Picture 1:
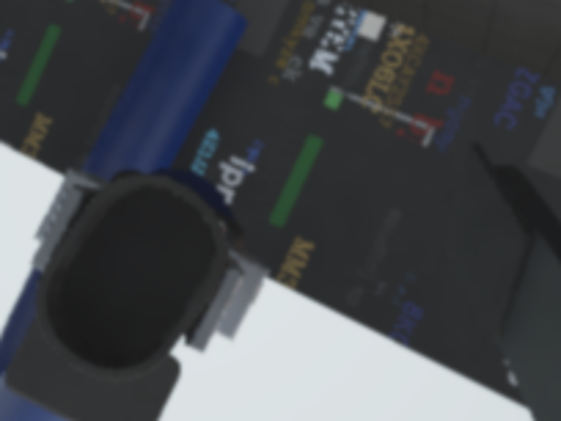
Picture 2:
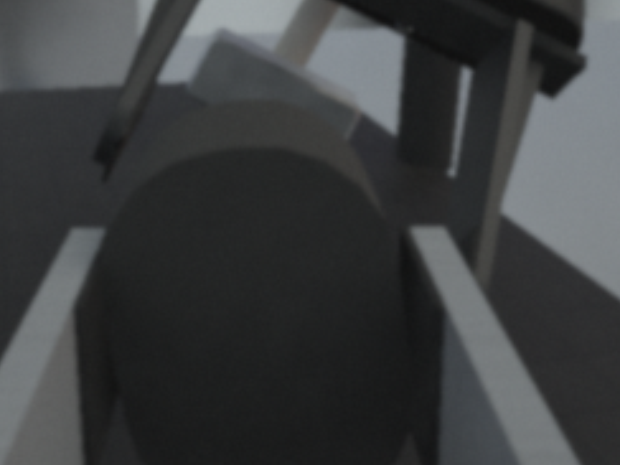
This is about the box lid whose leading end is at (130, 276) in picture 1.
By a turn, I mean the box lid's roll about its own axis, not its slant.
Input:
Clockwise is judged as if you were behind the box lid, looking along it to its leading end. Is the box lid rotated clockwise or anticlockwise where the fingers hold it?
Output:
anticlockwise
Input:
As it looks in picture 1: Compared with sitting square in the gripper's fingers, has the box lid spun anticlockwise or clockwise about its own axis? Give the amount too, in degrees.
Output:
8.0° clockwise
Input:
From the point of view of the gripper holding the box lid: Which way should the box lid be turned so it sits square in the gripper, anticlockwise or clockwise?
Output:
clockwise
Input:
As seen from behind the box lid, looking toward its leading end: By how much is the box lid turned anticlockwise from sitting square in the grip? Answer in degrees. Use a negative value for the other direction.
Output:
8.0
